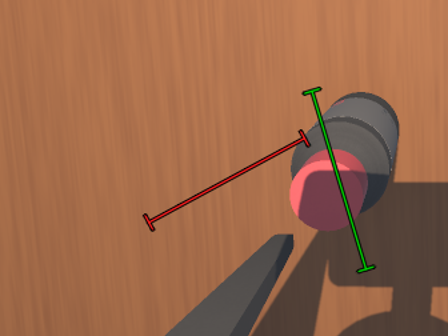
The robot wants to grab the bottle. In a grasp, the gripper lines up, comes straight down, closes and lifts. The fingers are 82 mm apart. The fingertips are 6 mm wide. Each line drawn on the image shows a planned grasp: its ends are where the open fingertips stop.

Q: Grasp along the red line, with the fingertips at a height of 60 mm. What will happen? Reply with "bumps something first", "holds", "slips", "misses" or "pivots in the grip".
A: bumps something first
